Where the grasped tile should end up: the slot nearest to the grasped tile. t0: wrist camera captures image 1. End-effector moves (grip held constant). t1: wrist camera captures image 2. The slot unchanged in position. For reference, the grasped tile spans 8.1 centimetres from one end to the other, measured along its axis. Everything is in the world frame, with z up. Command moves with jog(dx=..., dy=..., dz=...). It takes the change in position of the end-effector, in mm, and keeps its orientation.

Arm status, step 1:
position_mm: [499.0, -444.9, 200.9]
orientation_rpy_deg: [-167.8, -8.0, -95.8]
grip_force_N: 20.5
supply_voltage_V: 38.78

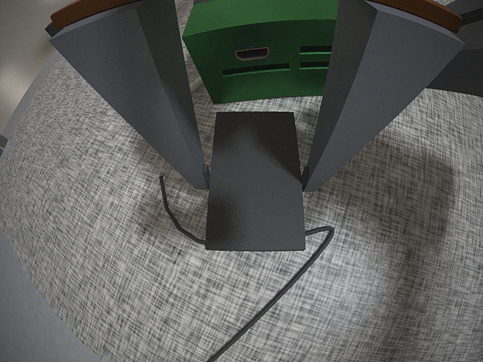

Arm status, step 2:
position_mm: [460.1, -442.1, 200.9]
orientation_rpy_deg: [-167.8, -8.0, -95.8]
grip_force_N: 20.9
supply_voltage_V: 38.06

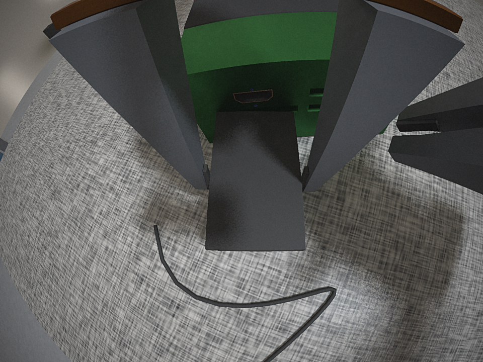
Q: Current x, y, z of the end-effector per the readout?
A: [460.1, -442.1, 200.9]
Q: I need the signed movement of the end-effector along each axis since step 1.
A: [-38.9, 2.8, 0.0]
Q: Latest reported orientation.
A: [-167.8, -8.0, -95.8]
